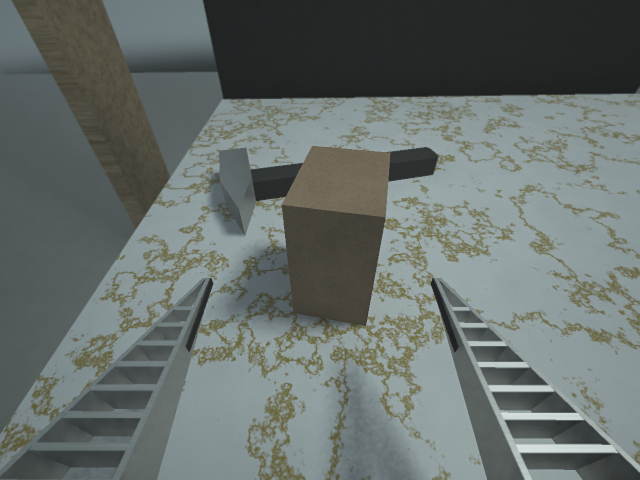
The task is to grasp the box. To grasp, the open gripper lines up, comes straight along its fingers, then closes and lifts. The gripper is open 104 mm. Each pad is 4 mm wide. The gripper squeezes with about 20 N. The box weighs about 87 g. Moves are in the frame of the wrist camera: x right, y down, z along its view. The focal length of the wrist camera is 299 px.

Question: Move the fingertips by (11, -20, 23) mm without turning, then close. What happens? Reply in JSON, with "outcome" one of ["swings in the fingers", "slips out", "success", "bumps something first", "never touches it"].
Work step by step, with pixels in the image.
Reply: Open fingertips: (247, 239) and (435, 239)
Their height above the table: 73 mm
Way in: clear.
The fingers overlap it by 8 mm from their tips.
They meet a corner or a slope.
That's too steep for friction to hold.
Answer: {"outcome": "slips out"}

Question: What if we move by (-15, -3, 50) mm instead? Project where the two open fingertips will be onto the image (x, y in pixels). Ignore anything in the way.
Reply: (217, 266) and (379, 266)

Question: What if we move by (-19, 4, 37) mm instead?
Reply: (203, 279) and (377, 279)

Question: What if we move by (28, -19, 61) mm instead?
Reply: (285, 241) and (438, 241)

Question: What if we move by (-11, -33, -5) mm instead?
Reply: (184, 210) and (410, 210)

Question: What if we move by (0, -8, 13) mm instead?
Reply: (221, 262) and (422, 262)

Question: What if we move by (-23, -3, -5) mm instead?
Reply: (159, 276) and (386, 276)

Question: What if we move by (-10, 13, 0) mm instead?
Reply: (191, 307) and (410, 307)

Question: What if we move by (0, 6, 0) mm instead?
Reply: (212, 292) and (431, 292)
